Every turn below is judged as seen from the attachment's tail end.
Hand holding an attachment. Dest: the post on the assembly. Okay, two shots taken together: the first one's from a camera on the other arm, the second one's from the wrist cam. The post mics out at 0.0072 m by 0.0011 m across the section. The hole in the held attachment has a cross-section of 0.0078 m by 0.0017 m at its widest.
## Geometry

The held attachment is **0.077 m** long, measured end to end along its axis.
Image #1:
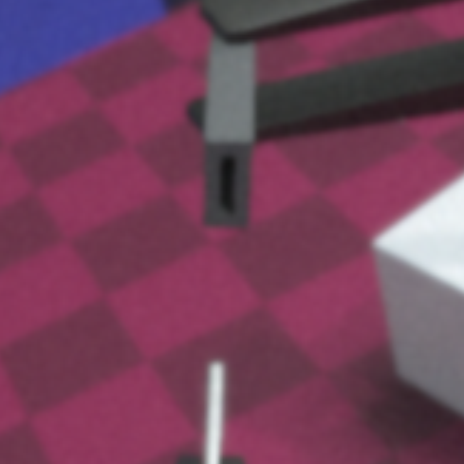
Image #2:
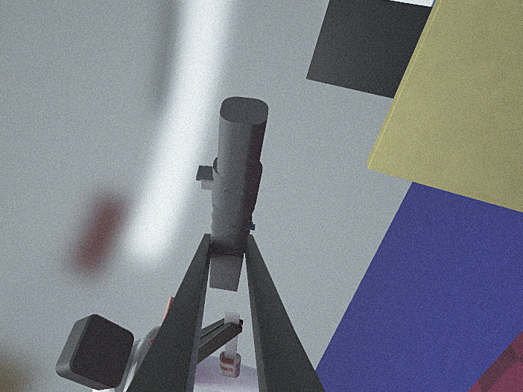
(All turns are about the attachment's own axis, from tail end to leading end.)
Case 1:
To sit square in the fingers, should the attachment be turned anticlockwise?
Yes

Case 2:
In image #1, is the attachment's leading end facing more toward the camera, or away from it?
Toward
